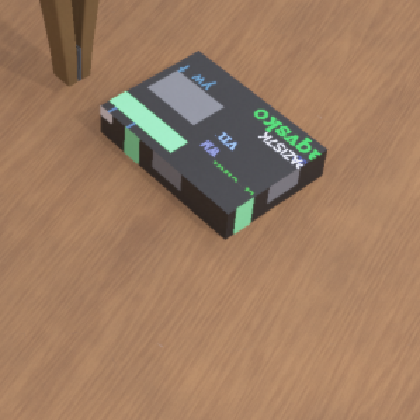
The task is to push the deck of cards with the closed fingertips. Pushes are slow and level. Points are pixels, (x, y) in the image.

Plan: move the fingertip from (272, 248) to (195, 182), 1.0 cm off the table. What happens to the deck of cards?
It slides, and turns clockwise by about 15° (seen from above).
